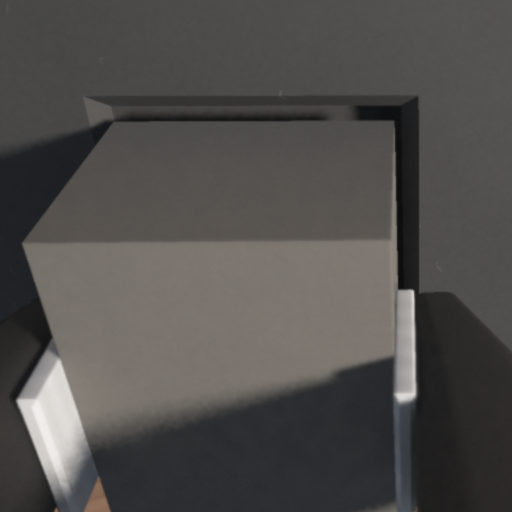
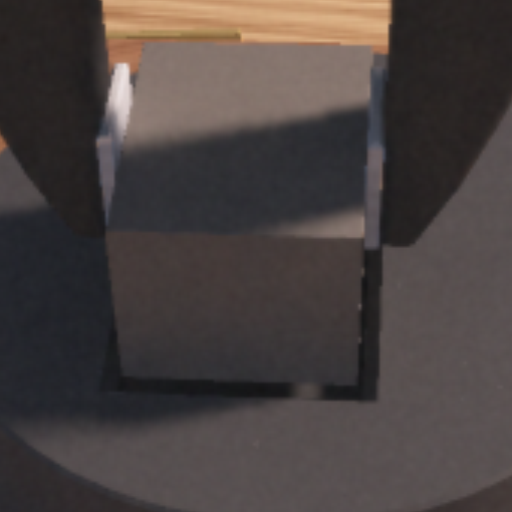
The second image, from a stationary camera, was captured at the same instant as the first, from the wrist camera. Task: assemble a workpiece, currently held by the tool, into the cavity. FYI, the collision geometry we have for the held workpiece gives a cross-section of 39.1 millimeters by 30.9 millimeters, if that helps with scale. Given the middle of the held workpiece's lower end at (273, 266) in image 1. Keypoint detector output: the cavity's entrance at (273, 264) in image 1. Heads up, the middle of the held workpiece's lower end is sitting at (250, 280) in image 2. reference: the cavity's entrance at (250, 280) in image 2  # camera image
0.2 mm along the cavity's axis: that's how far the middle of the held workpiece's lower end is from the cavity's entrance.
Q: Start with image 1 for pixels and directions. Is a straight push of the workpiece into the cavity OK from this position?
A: Yes. It's lined up and straight, so push it straight in.

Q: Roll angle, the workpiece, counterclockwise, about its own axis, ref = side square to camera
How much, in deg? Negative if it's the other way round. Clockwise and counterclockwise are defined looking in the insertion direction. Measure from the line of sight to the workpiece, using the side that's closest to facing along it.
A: 17
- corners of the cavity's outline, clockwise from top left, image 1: (105, 113), (401, 112), (405, 384), (170, 387)
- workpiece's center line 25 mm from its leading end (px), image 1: (237, 408)
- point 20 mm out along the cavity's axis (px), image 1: (246, 372)
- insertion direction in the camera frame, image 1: [-0.04, -0.55, 0.84]
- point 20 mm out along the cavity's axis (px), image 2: (246, 166)
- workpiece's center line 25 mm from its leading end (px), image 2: (245, 134)
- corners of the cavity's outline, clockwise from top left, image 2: (151, 184), (371, 190), (362, 390), (115, 381)
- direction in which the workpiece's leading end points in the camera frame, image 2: [0.04, 0.65, 0.76]
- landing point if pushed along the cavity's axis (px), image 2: (250, 281)
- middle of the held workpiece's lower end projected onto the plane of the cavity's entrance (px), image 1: (273, 265)
